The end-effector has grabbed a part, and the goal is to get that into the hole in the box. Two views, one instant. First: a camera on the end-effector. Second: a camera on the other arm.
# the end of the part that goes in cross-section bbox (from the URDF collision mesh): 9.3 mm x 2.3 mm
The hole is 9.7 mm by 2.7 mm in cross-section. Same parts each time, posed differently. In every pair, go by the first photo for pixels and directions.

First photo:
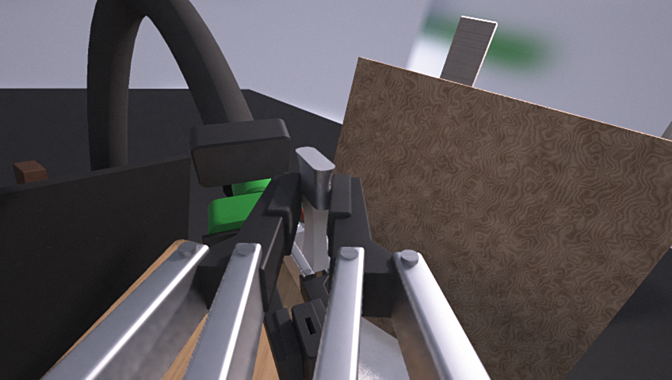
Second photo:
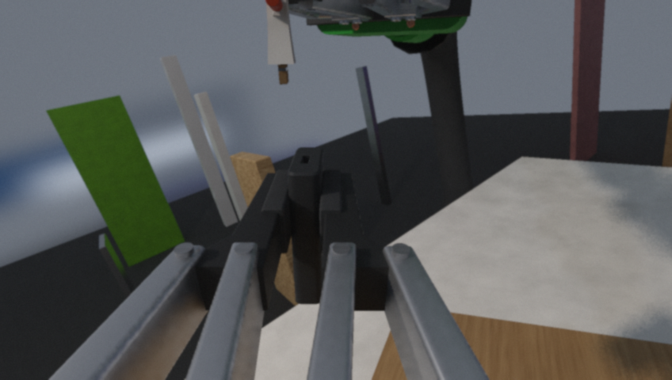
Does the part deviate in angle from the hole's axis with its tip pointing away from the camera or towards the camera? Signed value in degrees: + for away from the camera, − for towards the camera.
0
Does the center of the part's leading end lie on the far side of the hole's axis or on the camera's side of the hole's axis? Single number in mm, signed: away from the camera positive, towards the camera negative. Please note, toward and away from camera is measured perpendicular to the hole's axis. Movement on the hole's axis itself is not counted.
6.6
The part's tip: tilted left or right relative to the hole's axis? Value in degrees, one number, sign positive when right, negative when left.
-1
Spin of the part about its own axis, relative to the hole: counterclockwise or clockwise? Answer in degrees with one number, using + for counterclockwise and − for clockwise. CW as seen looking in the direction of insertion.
4
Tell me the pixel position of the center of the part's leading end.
[315, 270]
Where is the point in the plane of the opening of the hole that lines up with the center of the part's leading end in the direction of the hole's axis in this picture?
[317, 313]
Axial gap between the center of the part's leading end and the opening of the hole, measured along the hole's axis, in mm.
27.3 mm

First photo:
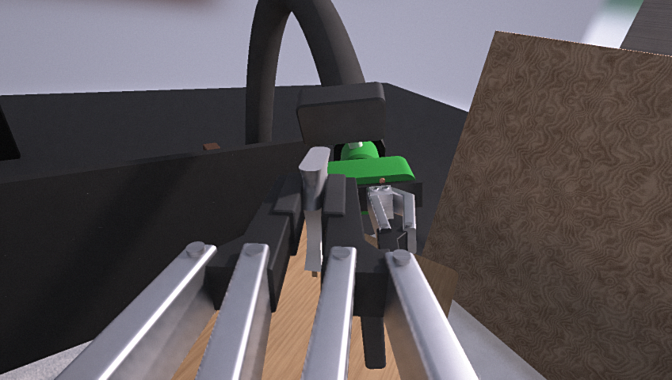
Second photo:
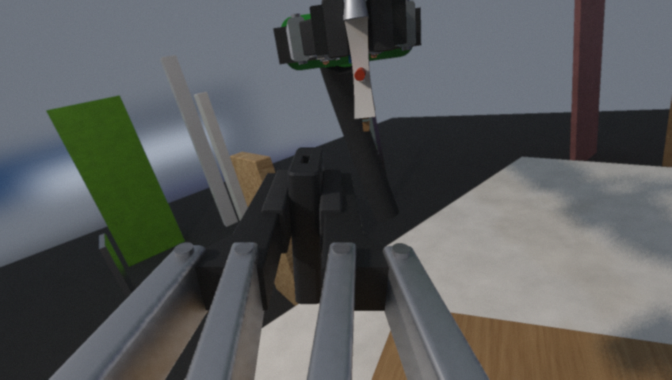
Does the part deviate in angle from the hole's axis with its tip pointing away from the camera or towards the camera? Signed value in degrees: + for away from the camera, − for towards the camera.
1
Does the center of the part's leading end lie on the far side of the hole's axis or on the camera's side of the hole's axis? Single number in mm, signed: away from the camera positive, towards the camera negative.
-9.9
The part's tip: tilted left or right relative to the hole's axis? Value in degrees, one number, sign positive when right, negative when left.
-7
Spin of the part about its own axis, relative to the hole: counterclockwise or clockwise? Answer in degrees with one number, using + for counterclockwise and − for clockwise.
-7
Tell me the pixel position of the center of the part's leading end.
[316, 270]
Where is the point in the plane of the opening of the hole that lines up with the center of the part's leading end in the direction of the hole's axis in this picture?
[319, 284]
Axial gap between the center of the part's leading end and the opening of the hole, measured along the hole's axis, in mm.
8.6 mm
